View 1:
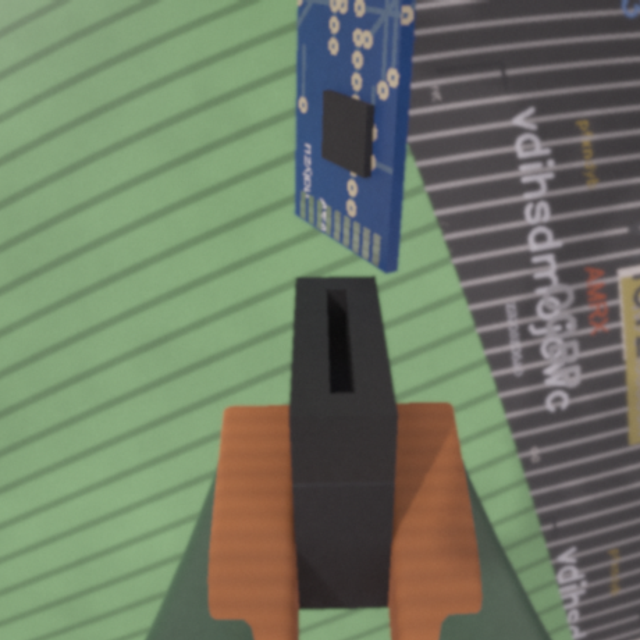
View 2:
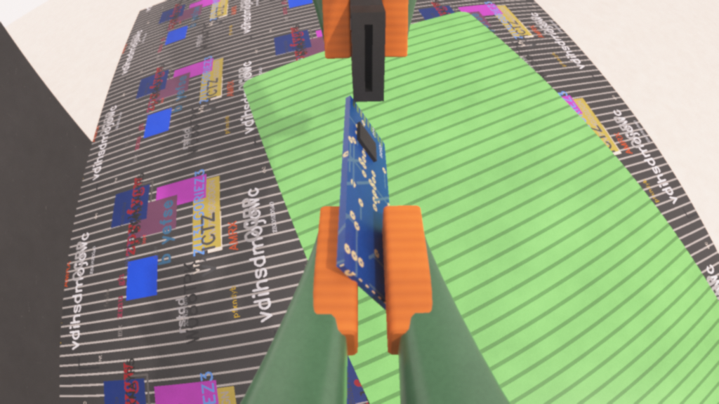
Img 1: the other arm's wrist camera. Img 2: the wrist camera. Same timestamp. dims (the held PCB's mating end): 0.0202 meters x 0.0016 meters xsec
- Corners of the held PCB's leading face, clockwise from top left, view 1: [294, 215], [305, 213], [397, 272], [385, 275]
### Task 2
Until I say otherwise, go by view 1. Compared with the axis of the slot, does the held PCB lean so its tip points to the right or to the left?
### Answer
Left
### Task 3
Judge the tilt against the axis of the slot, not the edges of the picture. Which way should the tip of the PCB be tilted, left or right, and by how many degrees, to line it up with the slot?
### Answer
Right, 2 degrees
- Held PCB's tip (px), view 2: [366, 121]
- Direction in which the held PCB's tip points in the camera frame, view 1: [-0.02, 0.83, 0.56]
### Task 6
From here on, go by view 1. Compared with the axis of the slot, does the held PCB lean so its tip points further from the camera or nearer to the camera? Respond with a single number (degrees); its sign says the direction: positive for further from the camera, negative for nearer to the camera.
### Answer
1
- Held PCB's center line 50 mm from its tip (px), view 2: [368, 255]
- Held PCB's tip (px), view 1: [342, 241]
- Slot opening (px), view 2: [368, 59]
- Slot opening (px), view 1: [339, 334]
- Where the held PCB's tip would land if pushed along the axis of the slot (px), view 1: [342, 256]
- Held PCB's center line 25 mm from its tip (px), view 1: [350, 29]
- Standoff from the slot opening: 2 mm
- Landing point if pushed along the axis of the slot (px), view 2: [365, 117]
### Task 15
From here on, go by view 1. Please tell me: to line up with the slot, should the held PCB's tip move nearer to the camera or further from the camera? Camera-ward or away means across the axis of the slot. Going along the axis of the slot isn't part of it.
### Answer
Nearer
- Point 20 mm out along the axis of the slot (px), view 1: [337, 131]
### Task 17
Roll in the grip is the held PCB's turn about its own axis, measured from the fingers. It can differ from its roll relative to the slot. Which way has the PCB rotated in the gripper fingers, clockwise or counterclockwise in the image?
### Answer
Counterclockwise
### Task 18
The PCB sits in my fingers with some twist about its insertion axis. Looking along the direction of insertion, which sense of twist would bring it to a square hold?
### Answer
Clockwise
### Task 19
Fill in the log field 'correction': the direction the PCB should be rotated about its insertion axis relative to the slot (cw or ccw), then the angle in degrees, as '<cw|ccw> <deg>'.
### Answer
cw 30
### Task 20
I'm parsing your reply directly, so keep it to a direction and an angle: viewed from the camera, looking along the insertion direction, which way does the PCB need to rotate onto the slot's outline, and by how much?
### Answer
clockwise 30°
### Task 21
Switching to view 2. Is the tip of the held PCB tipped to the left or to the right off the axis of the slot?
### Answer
Right
